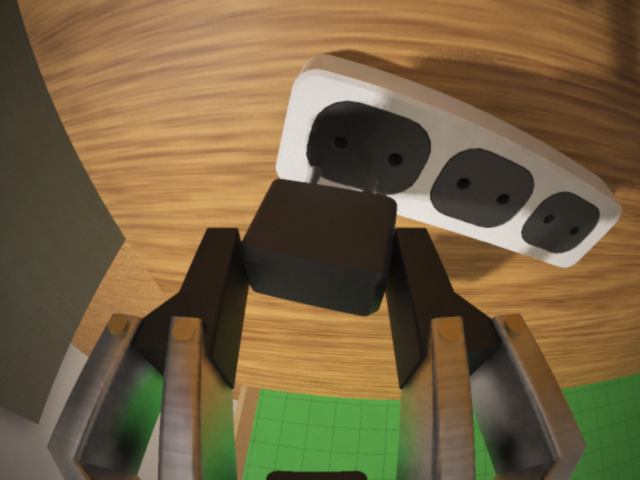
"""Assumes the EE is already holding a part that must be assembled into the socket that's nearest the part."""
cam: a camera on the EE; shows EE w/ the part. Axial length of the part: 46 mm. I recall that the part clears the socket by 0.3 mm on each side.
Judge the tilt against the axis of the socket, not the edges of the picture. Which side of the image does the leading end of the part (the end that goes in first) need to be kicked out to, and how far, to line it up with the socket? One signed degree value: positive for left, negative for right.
7.5°

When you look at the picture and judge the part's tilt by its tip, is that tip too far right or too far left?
The tip is too far right.

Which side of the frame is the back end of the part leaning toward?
Left

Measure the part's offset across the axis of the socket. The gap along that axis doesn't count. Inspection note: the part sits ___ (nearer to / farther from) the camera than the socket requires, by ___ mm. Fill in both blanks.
Farther from, 7 mm

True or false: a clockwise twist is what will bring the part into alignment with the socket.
True

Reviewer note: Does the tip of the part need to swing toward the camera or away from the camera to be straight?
The tip needs to swing 3.5° away from the camera.

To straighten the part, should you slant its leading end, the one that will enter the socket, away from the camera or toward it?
away

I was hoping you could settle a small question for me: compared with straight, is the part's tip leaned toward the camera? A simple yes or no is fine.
Yes

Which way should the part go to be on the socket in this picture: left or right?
right

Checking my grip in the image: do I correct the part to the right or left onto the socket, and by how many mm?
Right, 8 mm
